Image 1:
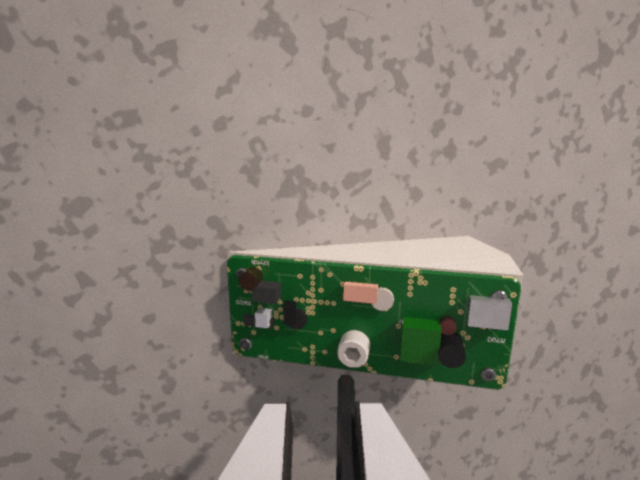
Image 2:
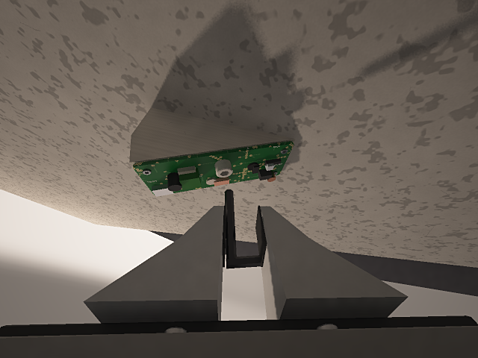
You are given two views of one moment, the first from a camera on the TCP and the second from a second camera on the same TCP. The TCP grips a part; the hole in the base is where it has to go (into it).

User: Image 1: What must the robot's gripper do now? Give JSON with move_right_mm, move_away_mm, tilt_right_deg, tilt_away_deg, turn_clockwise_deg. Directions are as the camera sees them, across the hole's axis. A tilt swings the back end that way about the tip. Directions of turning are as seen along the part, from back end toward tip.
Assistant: {"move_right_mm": -0.1, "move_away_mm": -0.9, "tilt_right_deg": -10, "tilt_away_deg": -1, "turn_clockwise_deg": 2}
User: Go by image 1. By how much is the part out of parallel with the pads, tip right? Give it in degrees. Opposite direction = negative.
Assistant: 3
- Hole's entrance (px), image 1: (352, 354)
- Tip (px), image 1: (346, 379)
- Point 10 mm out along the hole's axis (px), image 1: (346, 374)
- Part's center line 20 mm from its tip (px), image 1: (346, 438)
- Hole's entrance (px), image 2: (224, 173)
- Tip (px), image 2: (228, 190)
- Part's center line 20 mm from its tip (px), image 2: (230, 229)
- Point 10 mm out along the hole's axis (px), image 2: (228, 189)
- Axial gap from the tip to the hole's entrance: 11.2 mm
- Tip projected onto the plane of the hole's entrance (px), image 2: (224, 172)
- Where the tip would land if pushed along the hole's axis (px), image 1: (352, 357)
